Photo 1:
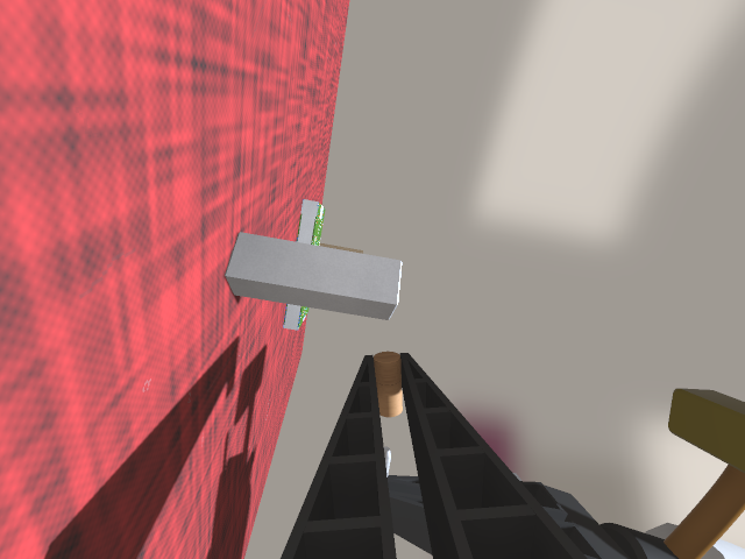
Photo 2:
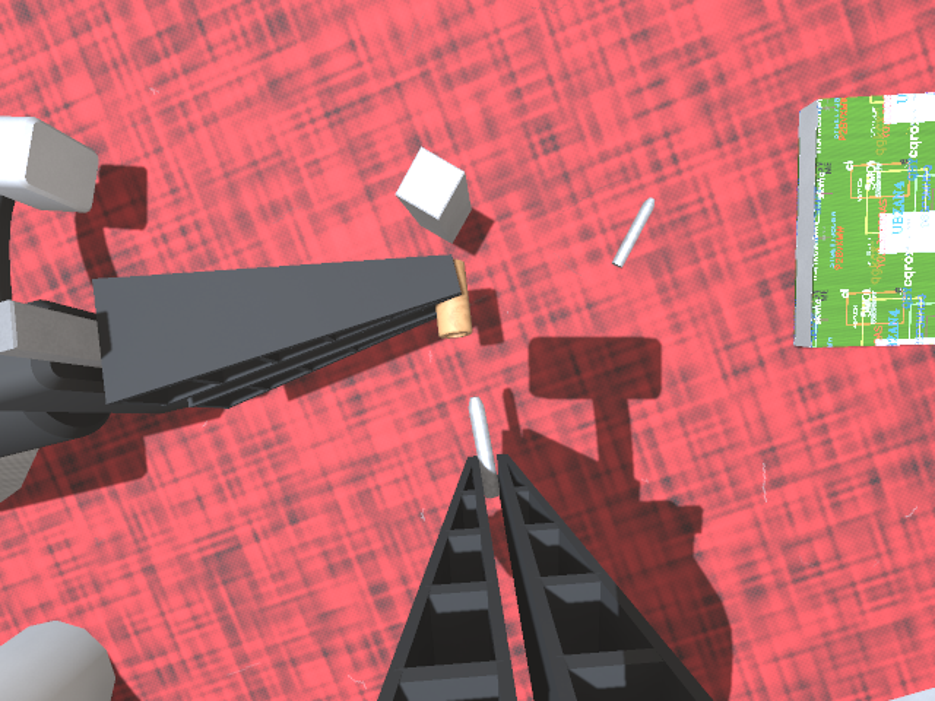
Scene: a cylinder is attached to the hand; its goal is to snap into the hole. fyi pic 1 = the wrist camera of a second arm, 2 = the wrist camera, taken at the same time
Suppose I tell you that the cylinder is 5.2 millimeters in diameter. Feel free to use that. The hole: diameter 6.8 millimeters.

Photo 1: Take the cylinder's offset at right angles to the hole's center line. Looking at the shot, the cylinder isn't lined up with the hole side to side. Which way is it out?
Left
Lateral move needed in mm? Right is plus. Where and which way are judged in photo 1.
2 mm
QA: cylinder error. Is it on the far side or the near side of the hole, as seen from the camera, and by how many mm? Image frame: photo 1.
Far side, 3 mm
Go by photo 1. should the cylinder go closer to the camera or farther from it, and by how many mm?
closer to the camera, 3 mm
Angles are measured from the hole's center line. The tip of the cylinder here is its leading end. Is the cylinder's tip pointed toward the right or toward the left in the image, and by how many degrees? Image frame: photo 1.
Toward the right, 11°
